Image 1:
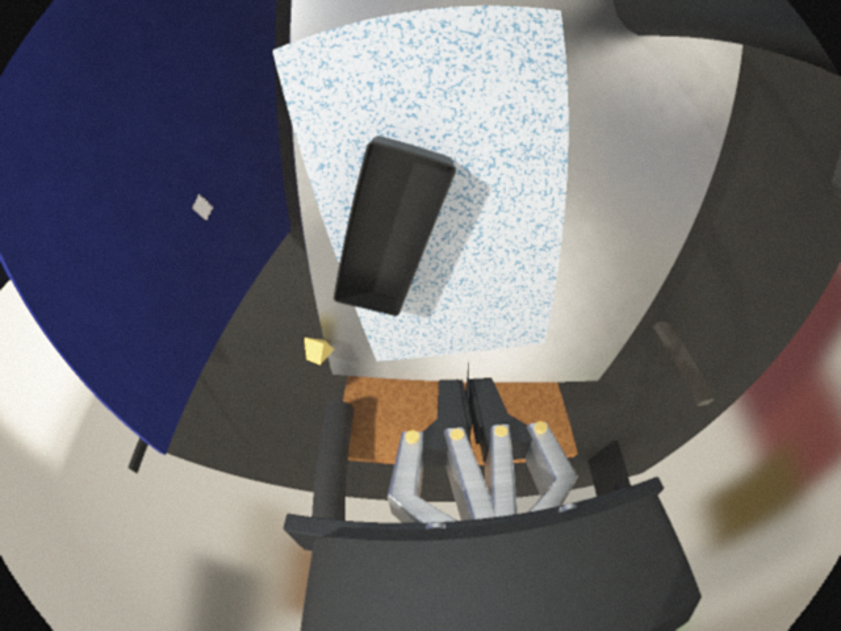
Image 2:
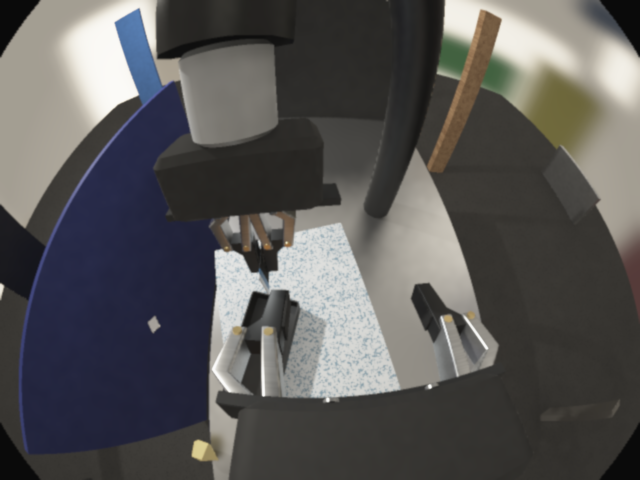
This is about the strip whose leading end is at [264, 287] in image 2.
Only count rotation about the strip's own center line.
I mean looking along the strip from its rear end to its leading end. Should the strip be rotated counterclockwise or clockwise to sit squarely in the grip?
counterclockwise

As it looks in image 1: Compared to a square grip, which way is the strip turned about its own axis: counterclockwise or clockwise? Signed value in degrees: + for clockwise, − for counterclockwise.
9
